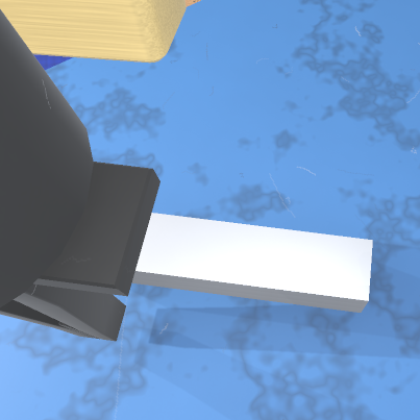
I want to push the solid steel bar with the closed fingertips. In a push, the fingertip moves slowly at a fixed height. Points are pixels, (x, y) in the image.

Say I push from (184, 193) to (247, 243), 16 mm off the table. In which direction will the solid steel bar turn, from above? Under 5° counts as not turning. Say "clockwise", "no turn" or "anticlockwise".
no turn
